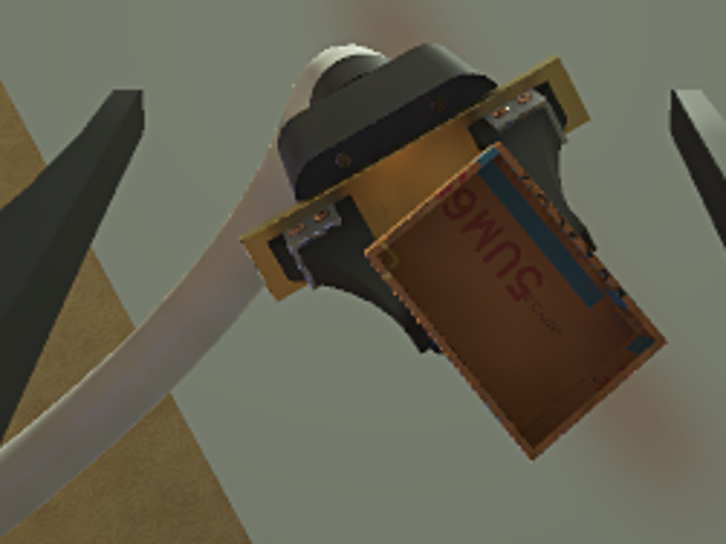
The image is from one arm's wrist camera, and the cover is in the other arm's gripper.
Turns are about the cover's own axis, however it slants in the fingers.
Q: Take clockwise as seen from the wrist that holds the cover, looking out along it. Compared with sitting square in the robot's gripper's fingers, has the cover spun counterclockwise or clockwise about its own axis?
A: Clockwise
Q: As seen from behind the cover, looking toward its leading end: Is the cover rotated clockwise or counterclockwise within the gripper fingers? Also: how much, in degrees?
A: Clockwise, 10°
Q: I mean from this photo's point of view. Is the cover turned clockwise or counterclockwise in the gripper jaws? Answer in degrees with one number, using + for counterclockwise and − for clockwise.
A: 10
